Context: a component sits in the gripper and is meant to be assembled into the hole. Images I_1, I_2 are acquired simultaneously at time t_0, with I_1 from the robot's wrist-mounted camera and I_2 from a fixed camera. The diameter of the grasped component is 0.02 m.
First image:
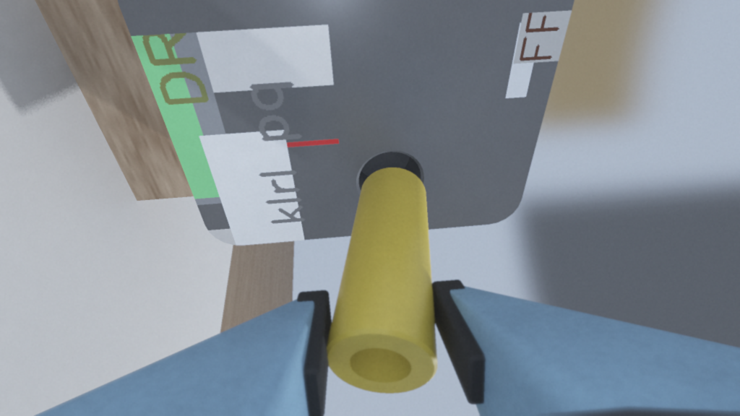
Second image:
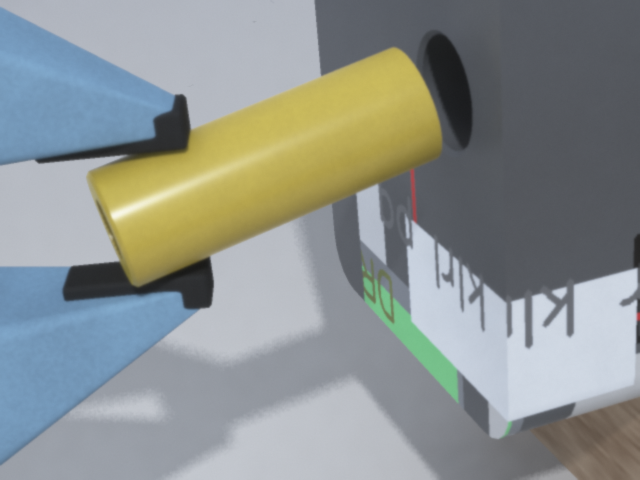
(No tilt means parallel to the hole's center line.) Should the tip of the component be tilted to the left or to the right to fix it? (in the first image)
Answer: The tip should be tilted to the left.
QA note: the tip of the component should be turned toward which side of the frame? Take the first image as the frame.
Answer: Left
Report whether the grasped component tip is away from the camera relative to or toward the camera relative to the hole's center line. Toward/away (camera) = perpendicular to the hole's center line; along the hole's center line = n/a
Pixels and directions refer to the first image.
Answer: away
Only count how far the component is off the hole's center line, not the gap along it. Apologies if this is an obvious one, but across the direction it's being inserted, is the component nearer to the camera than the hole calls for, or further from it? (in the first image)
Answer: further
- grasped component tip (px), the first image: (393, 196)
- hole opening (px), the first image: (390, 181)
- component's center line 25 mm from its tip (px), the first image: (388, 251)
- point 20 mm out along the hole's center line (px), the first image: (400, 219)
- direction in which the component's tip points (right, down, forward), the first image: [0.11, -0.57, 0.81]
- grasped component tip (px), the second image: (413, 103)
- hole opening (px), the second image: (443, 94)
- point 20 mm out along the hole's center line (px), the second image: (333, 117)
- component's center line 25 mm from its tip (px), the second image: (278, 160)
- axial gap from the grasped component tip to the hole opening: 6.3 mm
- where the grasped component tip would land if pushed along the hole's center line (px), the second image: (447, 96)
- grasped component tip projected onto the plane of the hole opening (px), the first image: (390, 185)
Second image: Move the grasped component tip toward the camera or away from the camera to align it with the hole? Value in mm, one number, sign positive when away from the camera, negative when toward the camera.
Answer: 1.3
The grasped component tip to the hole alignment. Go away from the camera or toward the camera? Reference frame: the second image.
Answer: away
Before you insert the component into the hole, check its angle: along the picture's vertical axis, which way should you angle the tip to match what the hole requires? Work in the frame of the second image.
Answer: Down
